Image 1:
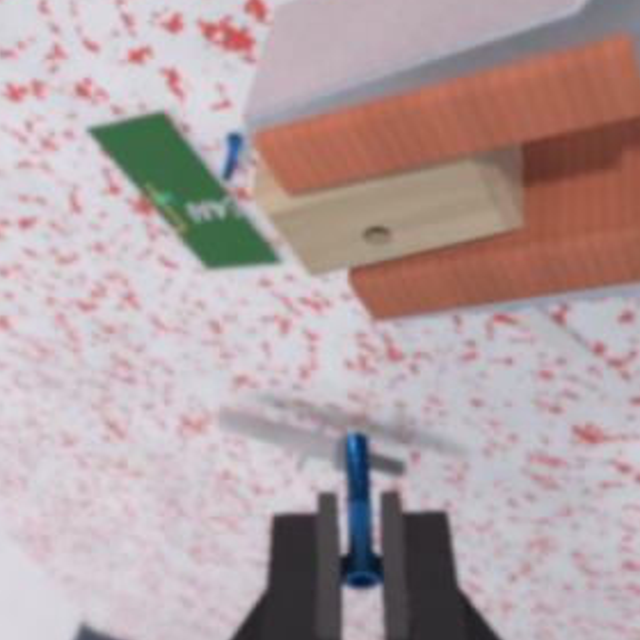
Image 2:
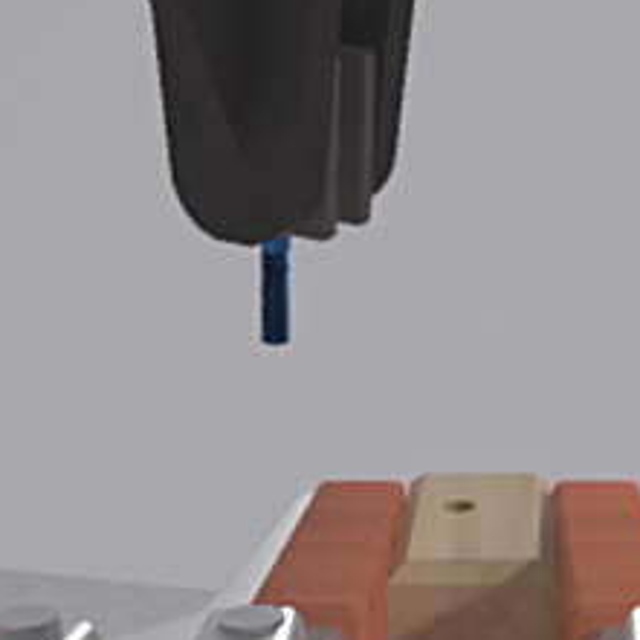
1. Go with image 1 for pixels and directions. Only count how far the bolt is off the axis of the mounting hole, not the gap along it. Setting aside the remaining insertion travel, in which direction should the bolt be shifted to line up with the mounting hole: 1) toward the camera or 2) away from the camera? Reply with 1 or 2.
1
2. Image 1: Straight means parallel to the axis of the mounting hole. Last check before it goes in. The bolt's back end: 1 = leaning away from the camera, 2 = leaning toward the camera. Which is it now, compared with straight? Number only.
2
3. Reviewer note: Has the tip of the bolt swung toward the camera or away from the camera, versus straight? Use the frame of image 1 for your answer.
The tip has swung 7° away from the camera.
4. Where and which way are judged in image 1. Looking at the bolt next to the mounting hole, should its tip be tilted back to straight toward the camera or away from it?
Its tip should be tilted back toward the camera.
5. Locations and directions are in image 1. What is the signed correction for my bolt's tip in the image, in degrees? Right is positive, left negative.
6°
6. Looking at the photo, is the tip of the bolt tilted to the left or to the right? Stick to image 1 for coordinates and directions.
To the left.
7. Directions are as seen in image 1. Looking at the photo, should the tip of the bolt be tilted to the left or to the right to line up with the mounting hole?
To the right.
